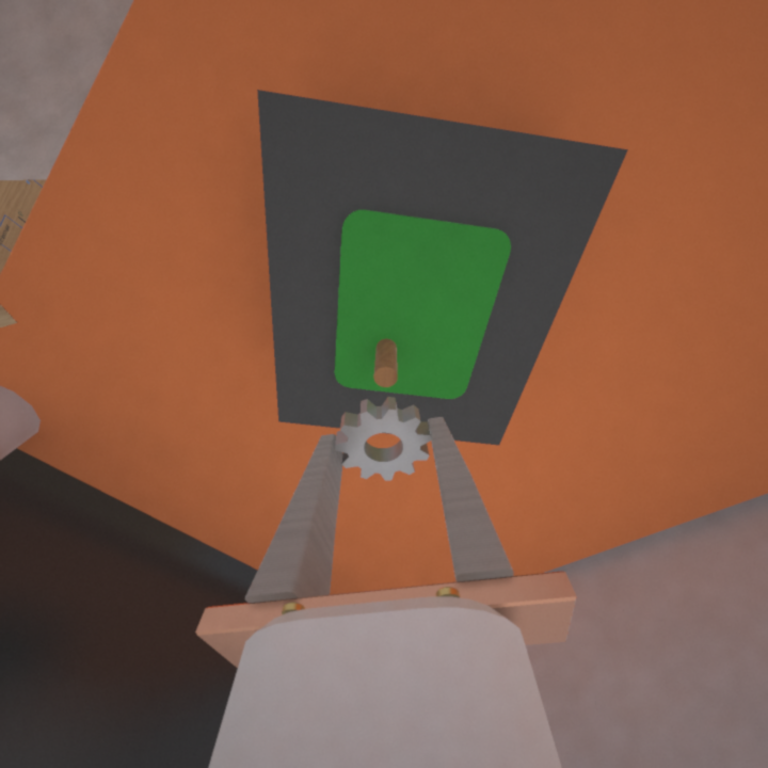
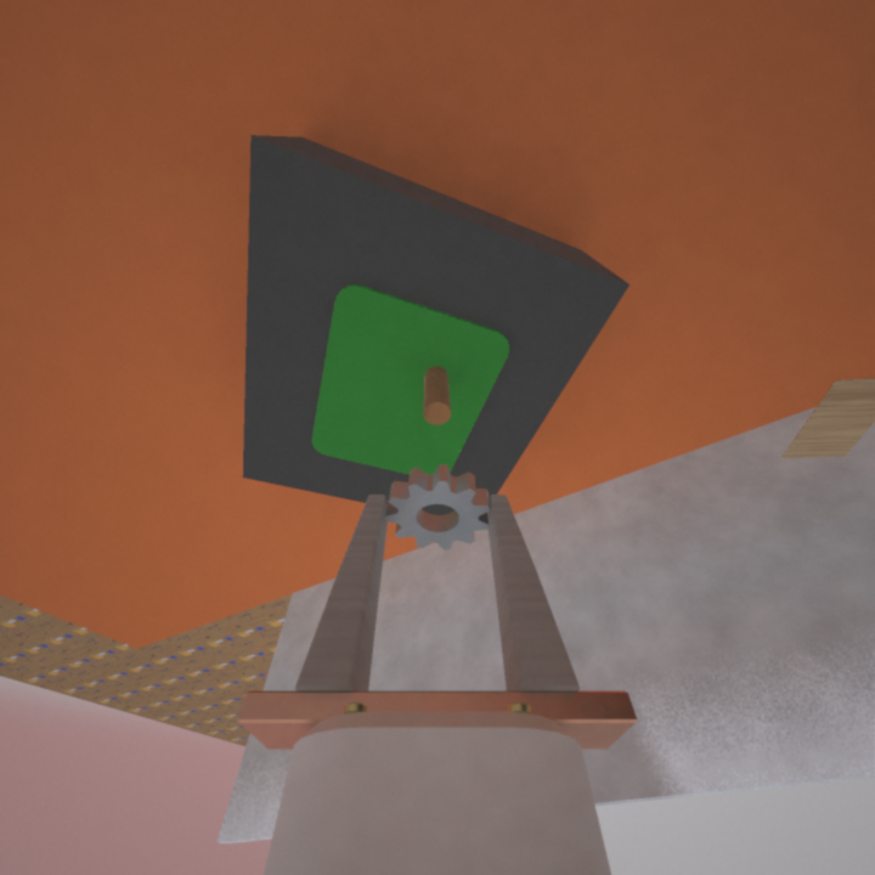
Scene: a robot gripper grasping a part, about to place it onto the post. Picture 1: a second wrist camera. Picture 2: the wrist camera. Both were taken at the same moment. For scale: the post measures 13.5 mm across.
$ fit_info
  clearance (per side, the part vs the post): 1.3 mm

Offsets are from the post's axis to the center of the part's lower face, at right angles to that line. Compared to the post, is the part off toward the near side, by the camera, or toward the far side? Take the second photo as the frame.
Toward the far side, 4.5 mm.
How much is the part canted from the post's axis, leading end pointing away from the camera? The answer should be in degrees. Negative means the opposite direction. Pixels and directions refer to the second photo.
0.1
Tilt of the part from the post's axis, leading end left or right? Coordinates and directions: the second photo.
Right
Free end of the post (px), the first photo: [385, 377]
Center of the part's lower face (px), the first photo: [383, 434]
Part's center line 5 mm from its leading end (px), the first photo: [383, 442]
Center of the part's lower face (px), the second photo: [438, 501]
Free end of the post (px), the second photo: [437, 413]
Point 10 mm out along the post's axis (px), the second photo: [437, 425]
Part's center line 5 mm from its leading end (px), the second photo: [438, 511]
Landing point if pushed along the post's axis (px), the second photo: [436, 421]
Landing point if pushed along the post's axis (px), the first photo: [384, 370]
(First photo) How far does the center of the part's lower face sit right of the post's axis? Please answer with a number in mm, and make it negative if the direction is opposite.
-0.6
